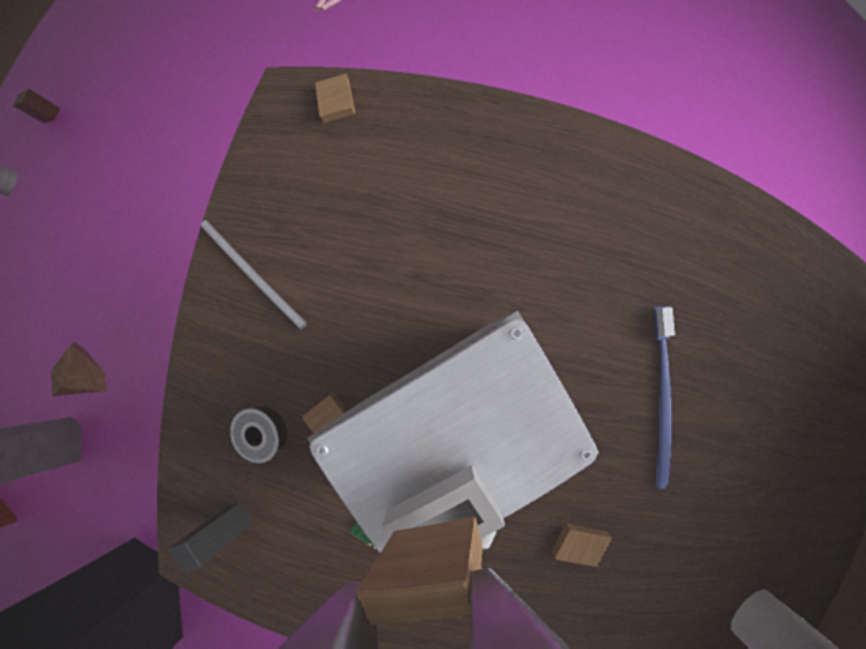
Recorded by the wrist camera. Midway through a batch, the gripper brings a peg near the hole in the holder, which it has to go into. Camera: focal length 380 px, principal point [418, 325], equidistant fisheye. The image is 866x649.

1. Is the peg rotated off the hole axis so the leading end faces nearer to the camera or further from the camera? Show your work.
Leading end at [438, 537]
30 mm back along its center line: [422, 583]
If it were straight, that would be at [435, 588]
The difference has a component of 3.4 px nearer to the camera
At about 2.79 px/mm, that's 3.4 / 2.79 = 1.2 mm
Its rear end leans asin(1.2 / 30) = 2° that way, so its leading end points further from the camera
Final answer: further
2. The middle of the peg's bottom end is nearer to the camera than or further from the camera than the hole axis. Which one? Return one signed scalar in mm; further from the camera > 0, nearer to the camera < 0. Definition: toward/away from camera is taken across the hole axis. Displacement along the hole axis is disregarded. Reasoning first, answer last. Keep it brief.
Leading end at [438, 537], hole at [442, 528]
Gap along the axis ≈ 11.7 mm
Pushed straight in, it lands at [438, 522]
Its miss has a component of 5.6 px nearer to the camera
Scale that way ≈ 2.32 px/mm
Offset = 5.6 / 2.32 = 2.4 mm
Final answer: -2.4
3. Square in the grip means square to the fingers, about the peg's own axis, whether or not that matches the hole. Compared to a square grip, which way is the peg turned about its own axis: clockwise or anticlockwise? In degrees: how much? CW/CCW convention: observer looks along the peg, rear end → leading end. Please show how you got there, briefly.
Across its leading end, its midline runs from [401, 543] to [476, 530]
Square in the fingers, that would run from [401, 542] to [476, 530]
So it's rolled about 1° anticlockwise
Final answer: anticlockwise, 1°
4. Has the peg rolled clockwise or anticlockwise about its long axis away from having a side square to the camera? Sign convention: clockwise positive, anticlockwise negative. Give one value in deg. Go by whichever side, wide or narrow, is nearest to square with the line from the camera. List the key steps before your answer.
Across its leading end, its midline runs from [401, 543] to [476, 530]
Square to the camera, that would run from [400, 526] to [475, 547]
So it's rolled about 30° anticlockwise
Final answer: -30
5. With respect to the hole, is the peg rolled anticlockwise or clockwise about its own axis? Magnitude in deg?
clockwise, 16°
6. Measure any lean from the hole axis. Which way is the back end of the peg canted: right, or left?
It's canted left.
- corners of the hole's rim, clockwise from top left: [401, 532], [468, 498], [484, 522], [418, 555]
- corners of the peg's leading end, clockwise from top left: [397, 531], [473, 517], [479, 542], [405, 554]
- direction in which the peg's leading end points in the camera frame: [0.19, 0.09, 0.98]
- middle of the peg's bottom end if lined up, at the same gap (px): [442, 543]
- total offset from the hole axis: 2.8 mm
